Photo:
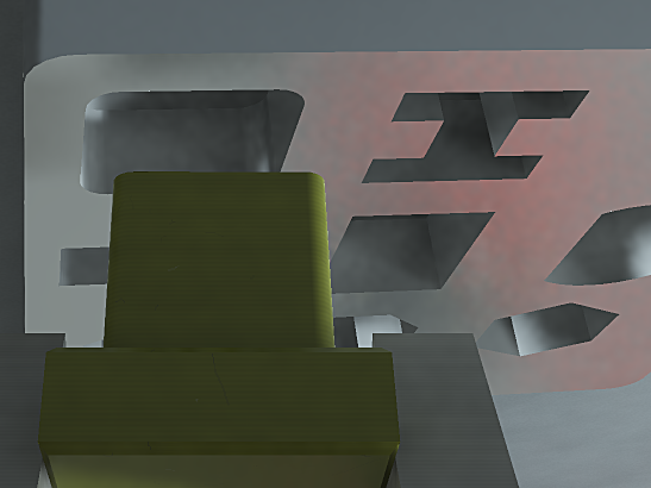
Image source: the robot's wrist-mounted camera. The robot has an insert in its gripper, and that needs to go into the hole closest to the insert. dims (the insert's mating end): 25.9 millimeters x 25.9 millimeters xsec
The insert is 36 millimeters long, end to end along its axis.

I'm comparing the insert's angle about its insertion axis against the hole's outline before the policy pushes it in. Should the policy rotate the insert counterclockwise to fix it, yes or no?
No.
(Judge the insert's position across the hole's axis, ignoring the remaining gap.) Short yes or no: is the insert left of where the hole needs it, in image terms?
No
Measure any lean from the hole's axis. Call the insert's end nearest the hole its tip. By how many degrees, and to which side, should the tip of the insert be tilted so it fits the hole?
5° to the left
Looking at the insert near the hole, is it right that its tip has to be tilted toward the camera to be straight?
Yes
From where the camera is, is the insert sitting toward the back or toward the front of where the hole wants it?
front
